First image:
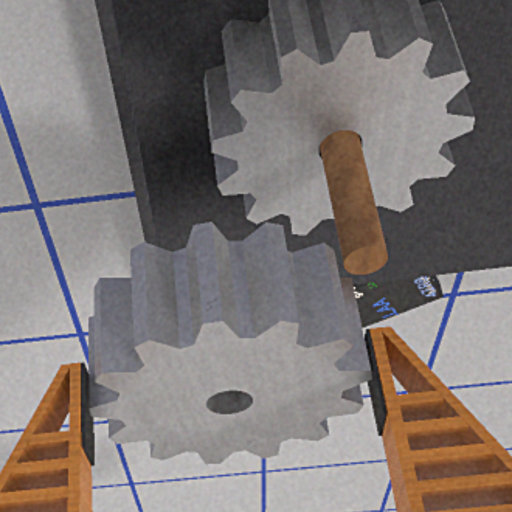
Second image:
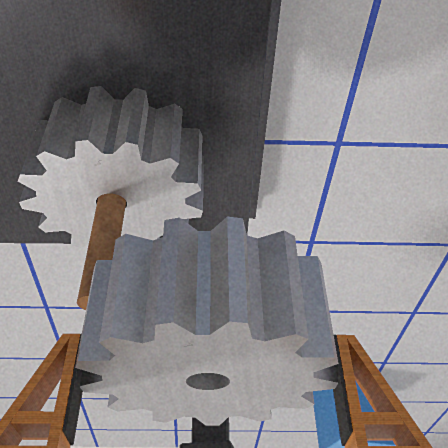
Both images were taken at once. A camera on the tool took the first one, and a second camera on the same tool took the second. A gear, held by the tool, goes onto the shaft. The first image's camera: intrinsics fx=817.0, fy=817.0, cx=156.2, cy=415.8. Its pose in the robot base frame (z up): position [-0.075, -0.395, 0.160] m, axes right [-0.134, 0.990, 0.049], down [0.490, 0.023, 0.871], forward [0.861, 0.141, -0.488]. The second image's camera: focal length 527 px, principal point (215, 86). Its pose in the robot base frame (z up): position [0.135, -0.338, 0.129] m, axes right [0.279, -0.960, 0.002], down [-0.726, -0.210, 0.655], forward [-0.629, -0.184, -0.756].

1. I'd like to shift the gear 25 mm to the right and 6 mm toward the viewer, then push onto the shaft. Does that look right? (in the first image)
Yes. It's already straight, so go ahead.
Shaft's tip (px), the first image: (365, 260)
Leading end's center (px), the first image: (219, 312)
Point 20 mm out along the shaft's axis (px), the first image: (388, 363)
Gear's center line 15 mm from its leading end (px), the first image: (227, 384)
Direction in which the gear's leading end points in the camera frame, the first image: [-0.05, -0.87, 0.49]
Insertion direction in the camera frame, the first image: [-0.05, -0.87, 0.49]
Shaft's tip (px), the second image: (93, 303)
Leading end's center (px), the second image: (208, 283)
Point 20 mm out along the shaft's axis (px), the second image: (74, 408)
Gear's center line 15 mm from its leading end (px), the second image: (208, 361)
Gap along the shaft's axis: 0 mm
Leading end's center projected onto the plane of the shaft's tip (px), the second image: (208, 282)
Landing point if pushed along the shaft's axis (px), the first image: (219, 311)

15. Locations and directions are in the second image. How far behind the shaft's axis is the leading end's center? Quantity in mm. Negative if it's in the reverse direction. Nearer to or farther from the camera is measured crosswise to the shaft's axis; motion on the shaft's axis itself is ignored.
-12

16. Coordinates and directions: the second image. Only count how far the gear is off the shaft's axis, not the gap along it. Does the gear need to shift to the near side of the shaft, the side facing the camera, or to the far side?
far
